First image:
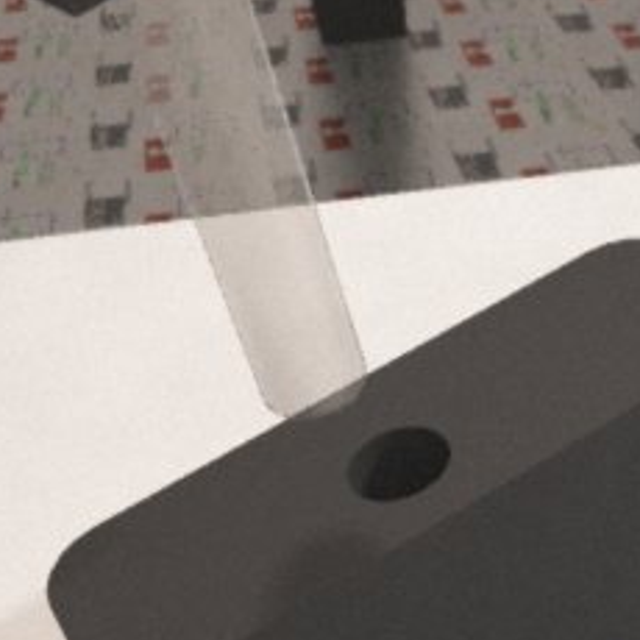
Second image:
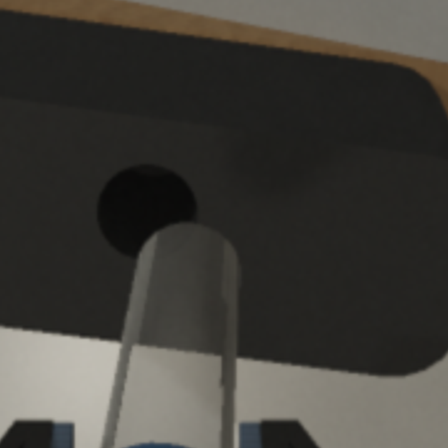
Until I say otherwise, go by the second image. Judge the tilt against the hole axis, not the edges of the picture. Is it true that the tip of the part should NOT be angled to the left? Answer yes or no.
no
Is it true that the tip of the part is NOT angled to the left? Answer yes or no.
yes
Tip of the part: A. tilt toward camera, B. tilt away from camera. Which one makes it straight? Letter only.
A
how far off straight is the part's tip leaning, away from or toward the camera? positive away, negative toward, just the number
+2°
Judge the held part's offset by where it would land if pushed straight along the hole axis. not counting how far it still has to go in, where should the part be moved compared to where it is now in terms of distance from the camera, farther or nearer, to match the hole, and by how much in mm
nearer, 1.2 mm
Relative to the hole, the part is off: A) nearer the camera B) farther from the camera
B
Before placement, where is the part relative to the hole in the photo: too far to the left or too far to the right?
It's too far to the right.
